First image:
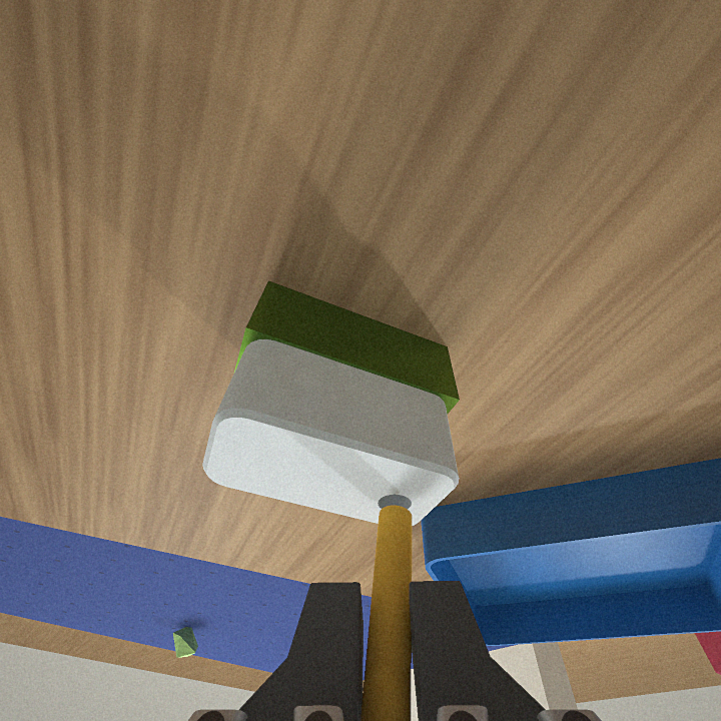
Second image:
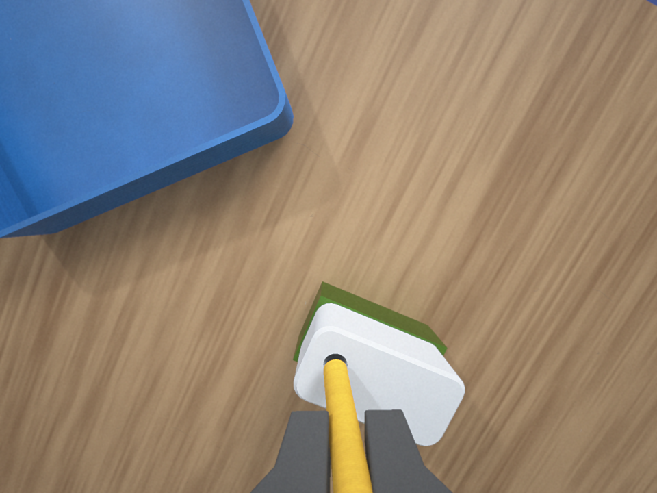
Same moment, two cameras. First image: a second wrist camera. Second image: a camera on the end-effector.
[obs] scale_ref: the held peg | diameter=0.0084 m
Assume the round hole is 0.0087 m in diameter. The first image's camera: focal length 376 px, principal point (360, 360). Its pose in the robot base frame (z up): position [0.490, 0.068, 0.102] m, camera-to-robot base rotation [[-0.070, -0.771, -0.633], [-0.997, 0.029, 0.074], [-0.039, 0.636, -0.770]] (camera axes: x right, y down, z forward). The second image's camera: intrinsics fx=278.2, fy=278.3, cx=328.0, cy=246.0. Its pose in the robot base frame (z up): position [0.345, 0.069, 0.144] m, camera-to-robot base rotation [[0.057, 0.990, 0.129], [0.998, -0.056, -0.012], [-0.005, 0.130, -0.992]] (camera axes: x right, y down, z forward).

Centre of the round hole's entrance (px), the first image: (394, 503)
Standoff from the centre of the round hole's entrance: 3.3 mm
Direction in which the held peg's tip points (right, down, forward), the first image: [0.12, -0.53, 0.84]
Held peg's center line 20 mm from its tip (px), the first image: (391, 600)
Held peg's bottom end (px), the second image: (335, 370)
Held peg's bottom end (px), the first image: (395, 515)

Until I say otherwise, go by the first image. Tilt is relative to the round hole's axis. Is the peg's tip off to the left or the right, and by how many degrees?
The right, 4°

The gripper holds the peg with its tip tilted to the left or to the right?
The tip is tilted to the right.
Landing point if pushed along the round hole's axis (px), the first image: (395, 503)
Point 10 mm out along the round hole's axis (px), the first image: (395, 542)
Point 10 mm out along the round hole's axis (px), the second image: (335, 382)
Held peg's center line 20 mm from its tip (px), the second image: (342, 418)
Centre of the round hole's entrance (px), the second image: (335, 365)
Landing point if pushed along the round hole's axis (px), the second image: (335, 364)

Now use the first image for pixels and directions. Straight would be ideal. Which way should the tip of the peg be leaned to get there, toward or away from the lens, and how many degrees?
Toward the lens, 7°
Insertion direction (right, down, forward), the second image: [0.00, -0.13, 0.99]

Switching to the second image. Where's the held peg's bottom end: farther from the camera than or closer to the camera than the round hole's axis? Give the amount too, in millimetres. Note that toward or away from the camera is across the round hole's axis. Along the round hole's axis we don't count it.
0.1 mm closer
